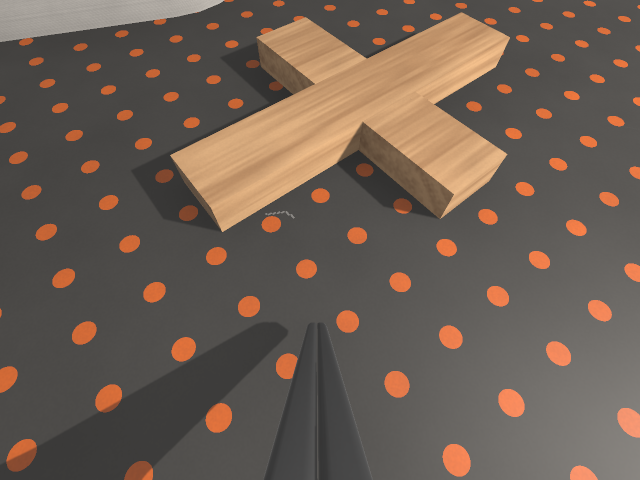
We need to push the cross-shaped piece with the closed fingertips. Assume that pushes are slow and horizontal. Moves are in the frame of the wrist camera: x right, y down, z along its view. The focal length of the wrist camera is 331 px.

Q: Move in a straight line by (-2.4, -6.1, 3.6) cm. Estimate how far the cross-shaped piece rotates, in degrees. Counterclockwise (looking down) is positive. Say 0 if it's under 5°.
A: -14
